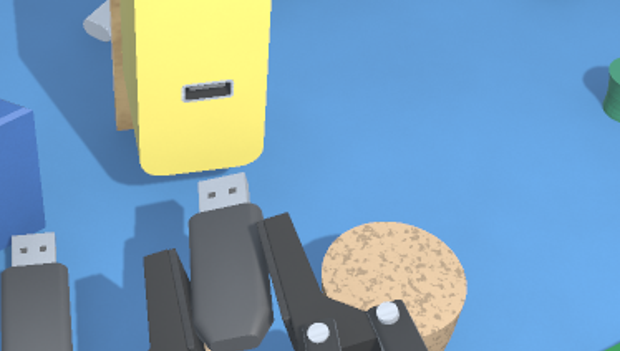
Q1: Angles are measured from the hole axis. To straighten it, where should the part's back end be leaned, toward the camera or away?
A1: It should be leaned away from the camera.
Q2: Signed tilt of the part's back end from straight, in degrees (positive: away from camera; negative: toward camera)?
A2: -4°
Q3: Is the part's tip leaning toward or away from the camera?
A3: It's leaning away from the camera.
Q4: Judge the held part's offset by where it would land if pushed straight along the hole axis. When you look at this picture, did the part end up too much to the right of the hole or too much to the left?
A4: left
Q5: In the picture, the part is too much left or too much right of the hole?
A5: Too much left
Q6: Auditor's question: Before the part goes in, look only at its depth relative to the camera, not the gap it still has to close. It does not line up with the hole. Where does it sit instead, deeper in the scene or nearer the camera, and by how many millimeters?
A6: Deeper in the scene, 5.5 mm
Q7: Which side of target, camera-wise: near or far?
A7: Far.
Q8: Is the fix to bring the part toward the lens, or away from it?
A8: Toward the lens, 5.5 mm.
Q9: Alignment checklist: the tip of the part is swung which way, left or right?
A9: right
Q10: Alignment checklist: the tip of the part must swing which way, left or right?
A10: left
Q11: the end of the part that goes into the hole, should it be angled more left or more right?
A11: left
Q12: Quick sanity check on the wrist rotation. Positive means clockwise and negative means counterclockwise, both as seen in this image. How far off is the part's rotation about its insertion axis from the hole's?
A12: -15°
